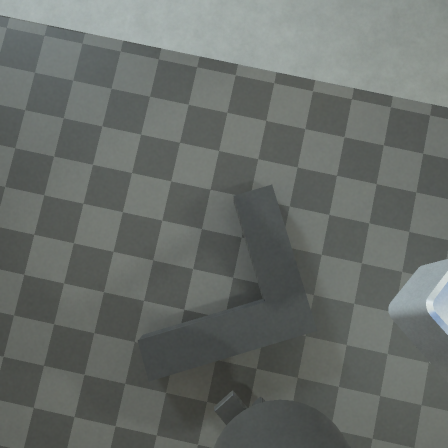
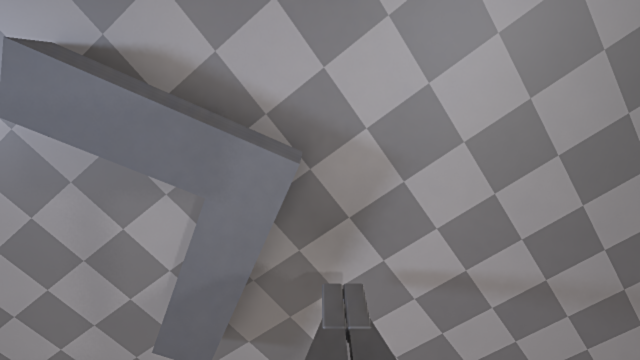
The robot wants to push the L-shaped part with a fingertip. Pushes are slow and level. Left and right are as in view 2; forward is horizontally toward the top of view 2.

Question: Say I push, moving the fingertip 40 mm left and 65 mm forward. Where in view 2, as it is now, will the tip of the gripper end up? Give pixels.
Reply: (247, 160)

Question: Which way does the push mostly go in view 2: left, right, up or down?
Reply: up

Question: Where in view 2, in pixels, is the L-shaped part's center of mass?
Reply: (190, 210)

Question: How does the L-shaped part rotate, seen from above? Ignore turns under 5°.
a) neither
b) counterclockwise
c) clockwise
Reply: b

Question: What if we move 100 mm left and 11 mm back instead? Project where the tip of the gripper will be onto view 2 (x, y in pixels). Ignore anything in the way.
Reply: (137, 308)
